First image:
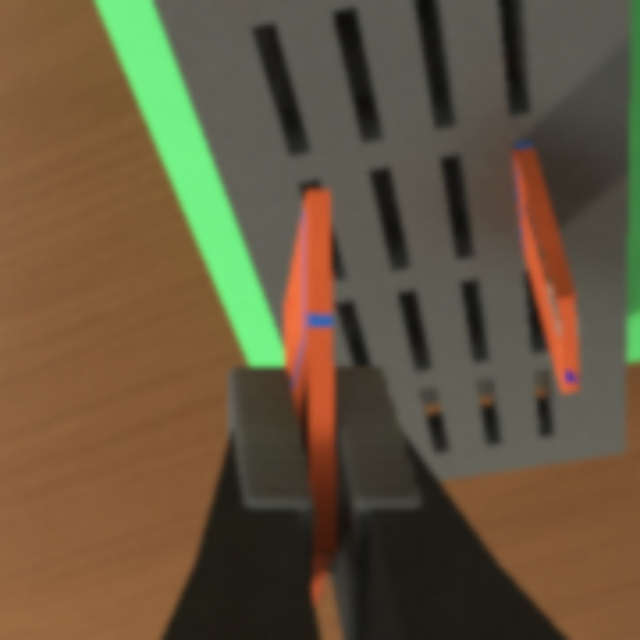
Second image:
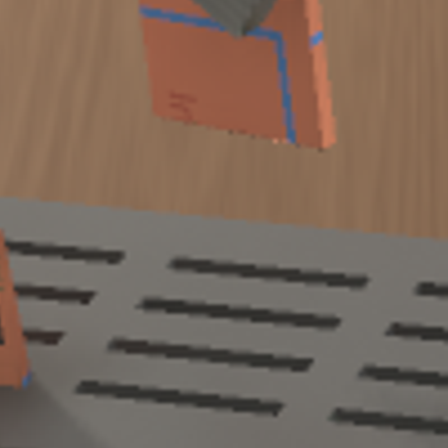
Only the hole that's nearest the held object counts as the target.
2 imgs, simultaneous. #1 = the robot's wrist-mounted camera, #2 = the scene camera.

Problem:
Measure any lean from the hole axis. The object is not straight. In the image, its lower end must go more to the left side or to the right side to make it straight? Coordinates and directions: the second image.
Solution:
right

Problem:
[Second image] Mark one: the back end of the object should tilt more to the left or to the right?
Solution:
left

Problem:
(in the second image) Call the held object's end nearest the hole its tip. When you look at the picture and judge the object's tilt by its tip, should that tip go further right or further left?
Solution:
The tip should go further right.

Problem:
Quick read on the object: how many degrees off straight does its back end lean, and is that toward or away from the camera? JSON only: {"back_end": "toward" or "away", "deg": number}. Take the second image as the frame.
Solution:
{"back_end": "away", "deg": 7}

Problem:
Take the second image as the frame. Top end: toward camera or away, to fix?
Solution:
toward

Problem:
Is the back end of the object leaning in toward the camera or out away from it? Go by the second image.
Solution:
away

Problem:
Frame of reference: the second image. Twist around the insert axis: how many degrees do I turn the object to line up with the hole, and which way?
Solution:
14°, counterclockwise

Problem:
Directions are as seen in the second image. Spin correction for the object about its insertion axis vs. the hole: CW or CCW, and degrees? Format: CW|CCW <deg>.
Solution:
CCW 14

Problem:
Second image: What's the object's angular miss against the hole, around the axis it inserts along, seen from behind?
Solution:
14 degrees clockwise
